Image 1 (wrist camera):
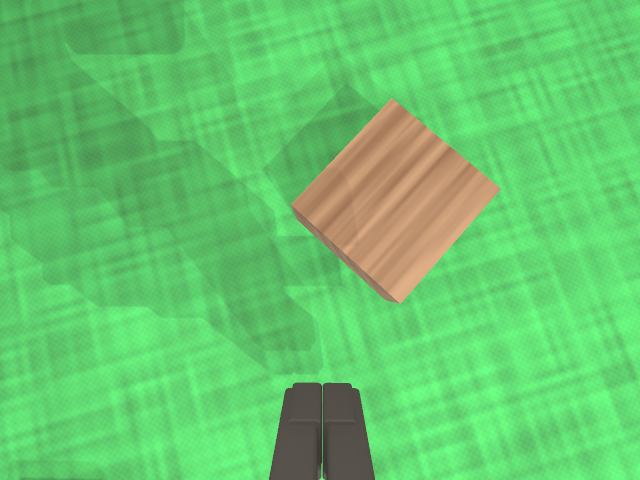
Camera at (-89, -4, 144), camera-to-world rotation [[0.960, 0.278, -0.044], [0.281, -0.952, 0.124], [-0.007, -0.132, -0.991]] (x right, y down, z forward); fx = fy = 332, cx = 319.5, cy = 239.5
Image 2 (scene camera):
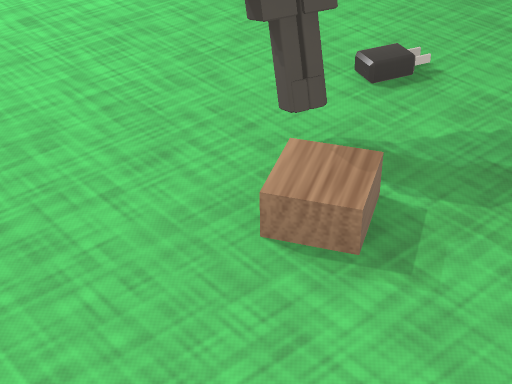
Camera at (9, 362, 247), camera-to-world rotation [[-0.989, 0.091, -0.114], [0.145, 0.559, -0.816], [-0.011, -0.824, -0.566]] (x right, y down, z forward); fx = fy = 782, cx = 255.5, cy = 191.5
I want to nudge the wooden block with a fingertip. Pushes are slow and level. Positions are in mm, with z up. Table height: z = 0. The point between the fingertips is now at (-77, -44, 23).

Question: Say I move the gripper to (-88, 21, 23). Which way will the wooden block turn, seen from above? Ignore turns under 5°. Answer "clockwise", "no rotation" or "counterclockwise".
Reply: clockwise
